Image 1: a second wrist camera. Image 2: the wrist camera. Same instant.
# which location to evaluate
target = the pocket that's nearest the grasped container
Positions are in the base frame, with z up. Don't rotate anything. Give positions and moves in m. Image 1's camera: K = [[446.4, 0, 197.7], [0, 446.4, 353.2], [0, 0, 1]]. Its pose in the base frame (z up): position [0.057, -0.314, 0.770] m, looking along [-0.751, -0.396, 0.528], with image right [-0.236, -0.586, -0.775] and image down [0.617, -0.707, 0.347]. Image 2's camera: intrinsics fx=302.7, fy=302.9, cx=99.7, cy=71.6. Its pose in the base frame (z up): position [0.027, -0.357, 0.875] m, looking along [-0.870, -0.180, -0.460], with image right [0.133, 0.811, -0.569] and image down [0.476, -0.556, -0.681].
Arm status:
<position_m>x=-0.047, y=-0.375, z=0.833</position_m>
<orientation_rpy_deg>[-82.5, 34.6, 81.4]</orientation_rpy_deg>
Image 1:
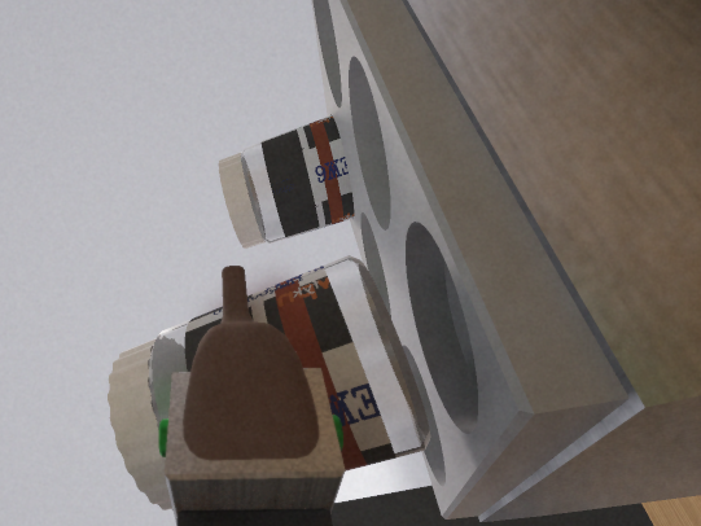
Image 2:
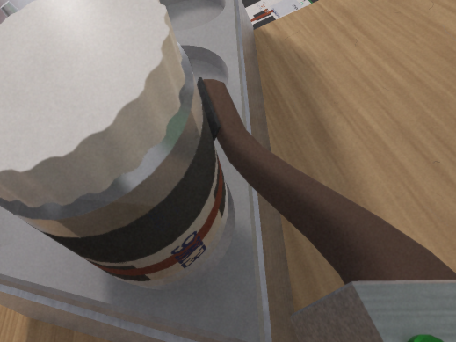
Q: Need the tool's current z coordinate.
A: 0.833 m
